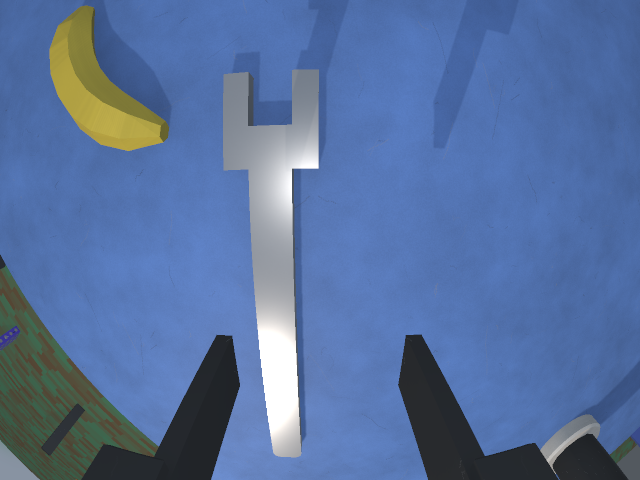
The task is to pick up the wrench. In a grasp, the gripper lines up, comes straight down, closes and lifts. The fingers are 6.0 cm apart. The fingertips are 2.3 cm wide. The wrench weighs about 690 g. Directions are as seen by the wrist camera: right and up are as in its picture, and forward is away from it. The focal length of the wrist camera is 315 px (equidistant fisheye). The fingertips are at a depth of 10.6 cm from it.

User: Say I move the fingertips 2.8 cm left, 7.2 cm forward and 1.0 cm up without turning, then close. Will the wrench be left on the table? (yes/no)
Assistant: no
